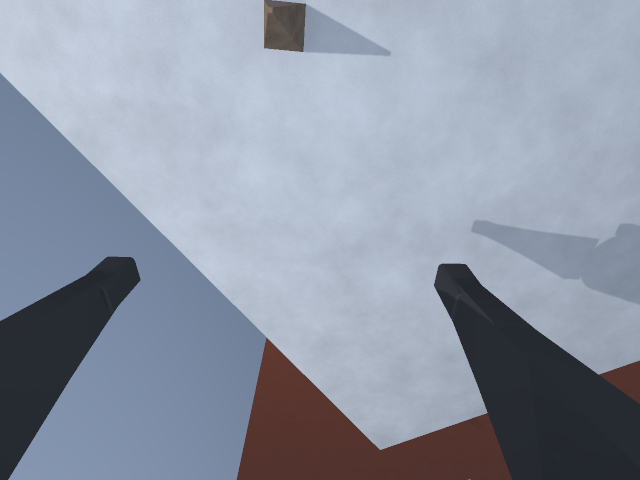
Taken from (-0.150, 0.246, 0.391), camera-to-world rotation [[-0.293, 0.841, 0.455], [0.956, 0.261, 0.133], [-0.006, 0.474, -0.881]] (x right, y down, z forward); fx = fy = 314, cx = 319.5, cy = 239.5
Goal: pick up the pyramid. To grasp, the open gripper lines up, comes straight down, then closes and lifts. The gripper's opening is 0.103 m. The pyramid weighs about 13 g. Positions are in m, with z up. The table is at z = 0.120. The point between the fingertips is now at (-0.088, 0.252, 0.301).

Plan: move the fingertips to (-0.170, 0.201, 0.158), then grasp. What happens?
It's held firmly, and lifts cleanly.

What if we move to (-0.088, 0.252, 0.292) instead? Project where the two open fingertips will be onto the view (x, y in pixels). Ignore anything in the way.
(149, 256) and (428, 262)

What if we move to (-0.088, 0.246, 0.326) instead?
(66, 315) and (444, 323)
